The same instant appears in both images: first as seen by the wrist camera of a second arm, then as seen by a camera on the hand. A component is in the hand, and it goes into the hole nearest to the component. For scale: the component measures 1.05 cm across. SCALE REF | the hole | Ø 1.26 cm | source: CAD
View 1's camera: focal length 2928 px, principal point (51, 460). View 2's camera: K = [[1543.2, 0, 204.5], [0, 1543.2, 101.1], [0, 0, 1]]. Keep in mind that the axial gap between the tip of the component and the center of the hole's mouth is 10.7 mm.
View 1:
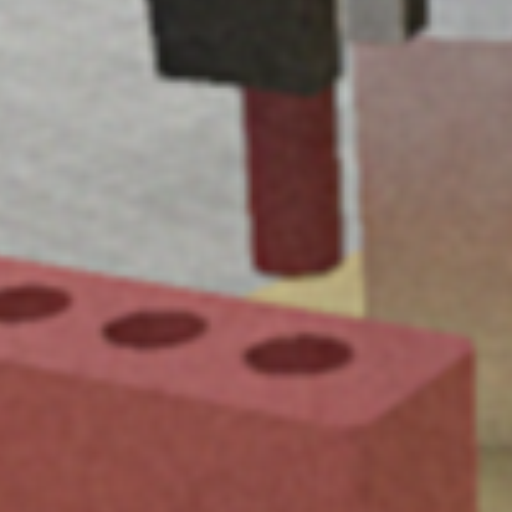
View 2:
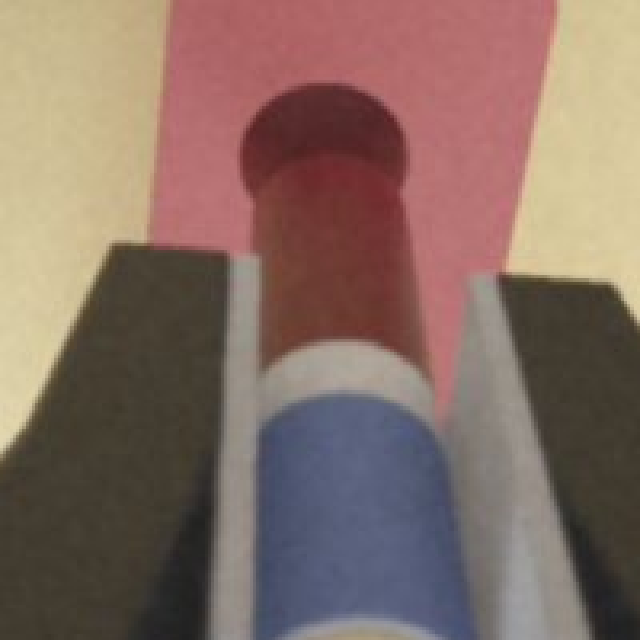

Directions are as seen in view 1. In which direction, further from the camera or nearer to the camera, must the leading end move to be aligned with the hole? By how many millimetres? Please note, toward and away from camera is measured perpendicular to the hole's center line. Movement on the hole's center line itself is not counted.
Further, 0.3 mm
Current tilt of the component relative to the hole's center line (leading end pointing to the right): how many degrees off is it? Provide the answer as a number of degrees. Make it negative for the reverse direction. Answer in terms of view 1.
0
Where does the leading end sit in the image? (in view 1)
(298, 265)
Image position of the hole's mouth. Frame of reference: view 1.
(298, 355)
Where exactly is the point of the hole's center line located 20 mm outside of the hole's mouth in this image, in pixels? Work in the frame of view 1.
(289, 183)
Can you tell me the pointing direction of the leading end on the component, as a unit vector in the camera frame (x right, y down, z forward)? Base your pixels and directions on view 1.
[0.09, 0.91, 0.41]
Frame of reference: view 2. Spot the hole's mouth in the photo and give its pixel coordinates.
(323, 161)
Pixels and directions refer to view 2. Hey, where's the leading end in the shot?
(328, 221)
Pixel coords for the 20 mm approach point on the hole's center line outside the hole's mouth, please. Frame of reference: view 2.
(332, 300)
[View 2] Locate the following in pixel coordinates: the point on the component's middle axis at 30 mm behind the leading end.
(346, 507)
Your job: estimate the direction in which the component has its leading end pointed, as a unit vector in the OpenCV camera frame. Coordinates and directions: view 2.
[0.04, -0.40, 0.92]
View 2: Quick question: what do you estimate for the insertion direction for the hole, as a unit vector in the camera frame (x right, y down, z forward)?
[0.04, -0.40, 0.92]
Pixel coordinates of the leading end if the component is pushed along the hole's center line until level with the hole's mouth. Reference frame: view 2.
(324, 153)
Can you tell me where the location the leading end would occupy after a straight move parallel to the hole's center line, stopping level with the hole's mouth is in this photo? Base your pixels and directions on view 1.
(303, 356)
